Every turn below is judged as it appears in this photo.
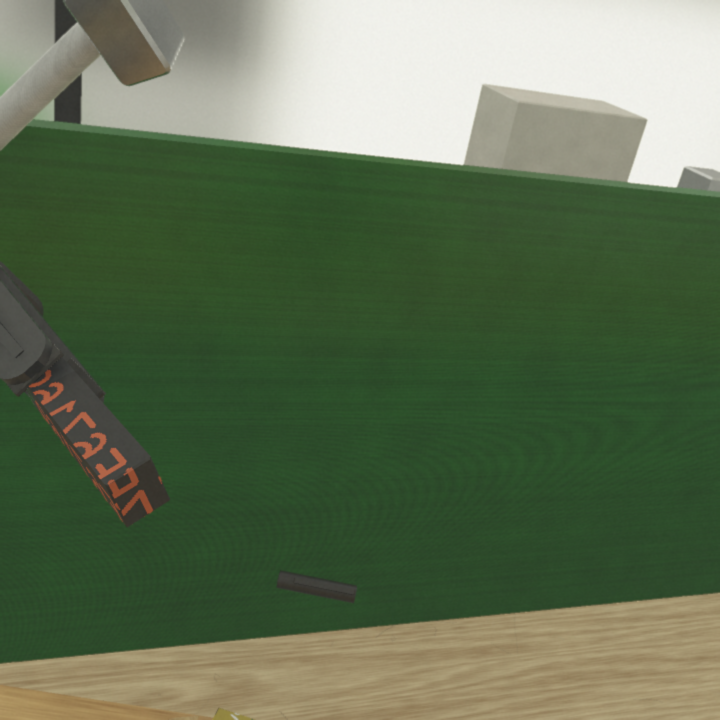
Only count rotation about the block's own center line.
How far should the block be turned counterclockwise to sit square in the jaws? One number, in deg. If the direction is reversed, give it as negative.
17
